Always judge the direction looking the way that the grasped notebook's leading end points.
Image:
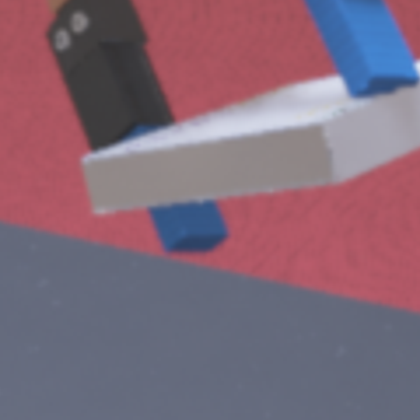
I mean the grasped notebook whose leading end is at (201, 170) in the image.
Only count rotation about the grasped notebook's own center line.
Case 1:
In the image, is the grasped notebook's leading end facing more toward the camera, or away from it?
Toward

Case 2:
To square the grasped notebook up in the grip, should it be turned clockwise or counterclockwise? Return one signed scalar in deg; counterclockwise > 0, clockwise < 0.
-26

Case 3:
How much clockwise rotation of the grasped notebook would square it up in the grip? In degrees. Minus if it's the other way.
26
